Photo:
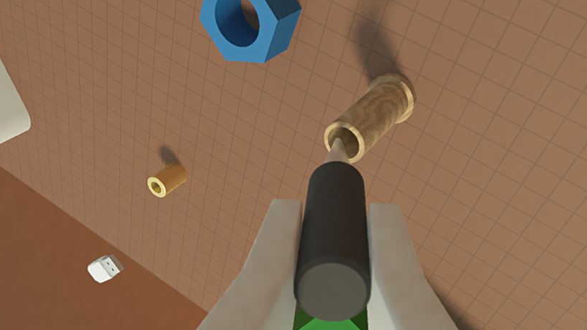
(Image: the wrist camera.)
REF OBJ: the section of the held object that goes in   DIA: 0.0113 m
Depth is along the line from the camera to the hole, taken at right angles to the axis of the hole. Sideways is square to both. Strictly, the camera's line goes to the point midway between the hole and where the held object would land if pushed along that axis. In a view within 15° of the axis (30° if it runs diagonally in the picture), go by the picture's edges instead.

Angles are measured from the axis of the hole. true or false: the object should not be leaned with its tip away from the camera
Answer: true
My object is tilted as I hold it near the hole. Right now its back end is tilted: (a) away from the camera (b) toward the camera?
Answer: b
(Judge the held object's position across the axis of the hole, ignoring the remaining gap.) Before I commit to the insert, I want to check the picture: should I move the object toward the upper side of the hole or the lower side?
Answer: Move it toward the lower side in the picture.
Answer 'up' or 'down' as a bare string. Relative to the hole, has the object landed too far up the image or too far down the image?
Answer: up
